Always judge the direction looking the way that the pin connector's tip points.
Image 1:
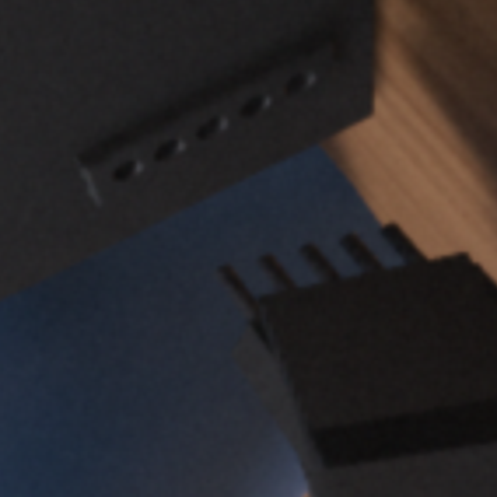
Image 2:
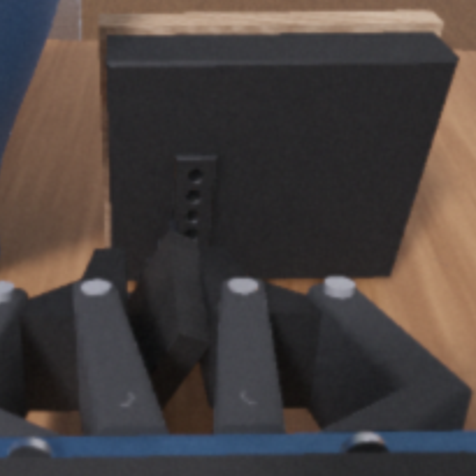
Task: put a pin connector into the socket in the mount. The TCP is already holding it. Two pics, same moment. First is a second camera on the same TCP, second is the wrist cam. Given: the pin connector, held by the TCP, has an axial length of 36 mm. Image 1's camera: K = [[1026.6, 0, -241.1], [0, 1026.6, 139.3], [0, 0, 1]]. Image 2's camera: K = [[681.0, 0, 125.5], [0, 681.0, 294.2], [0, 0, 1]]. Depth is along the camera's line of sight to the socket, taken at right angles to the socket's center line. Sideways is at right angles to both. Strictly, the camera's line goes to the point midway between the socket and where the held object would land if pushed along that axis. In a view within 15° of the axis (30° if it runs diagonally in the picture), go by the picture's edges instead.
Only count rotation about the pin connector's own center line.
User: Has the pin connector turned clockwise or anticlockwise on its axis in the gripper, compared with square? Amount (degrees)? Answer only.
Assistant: 25 deg clockwise

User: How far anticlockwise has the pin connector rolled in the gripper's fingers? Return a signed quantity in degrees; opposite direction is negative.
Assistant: -25
